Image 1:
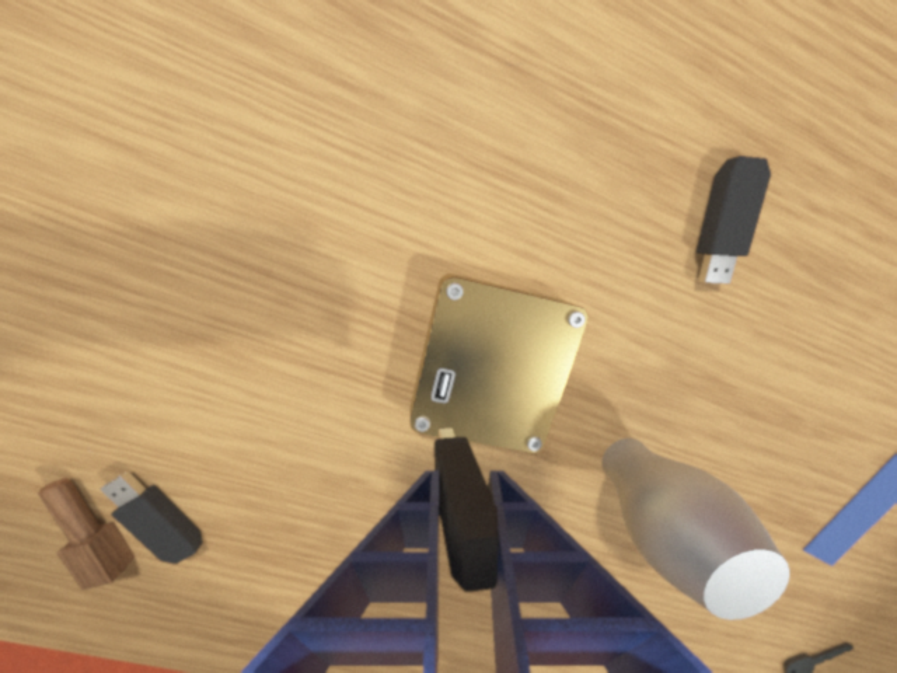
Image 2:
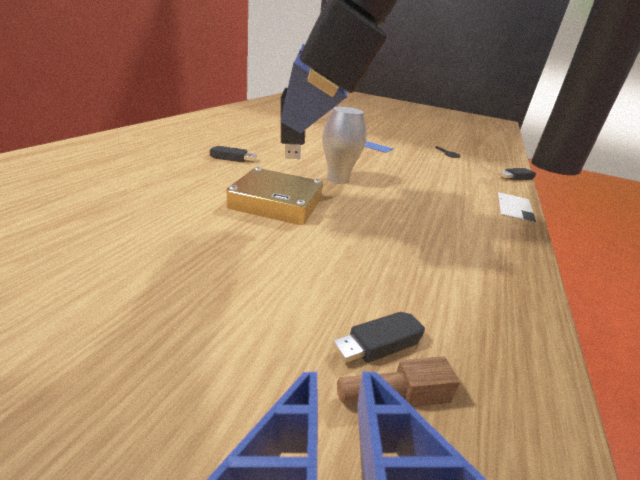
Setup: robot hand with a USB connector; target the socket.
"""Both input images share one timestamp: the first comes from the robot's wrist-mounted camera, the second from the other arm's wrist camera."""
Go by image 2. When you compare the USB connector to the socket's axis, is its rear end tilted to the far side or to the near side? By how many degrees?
far side, 4°
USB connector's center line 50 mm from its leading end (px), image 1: [479, 562]
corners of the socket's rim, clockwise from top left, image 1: [440, 371], [452, 373], [445, 400], [433, 398]
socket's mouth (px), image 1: [443, 386]
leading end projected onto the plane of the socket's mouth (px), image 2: [289, 198]
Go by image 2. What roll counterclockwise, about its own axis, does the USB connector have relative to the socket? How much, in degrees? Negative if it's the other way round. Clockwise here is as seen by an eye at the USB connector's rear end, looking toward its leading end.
14
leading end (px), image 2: [292, 158]
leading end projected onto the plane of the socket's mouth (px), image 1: [439, 402]
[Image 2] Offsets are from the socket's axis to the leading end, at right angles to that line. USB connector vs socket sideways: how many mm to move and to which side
7 mm, left
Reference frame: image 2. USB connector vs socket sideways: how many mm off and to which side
7 mm, right
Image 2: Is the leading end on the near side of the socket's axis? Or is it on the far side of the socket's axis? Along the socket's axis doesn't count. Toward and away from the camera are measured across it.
near side
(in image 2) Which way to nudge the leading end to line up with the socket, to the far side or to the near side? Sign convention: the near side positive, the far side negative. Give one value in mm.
-2
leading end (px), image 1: [445, 444]
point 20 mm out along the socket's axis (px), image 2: [282, 173]
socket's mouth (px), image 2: [280, 196]
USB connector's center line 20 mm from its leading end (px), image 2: [293, 132]
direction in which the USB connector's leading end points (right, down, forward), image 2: [-0.05, 0.89, 0.45]
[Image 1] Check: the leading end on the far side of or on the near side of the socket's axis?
far side
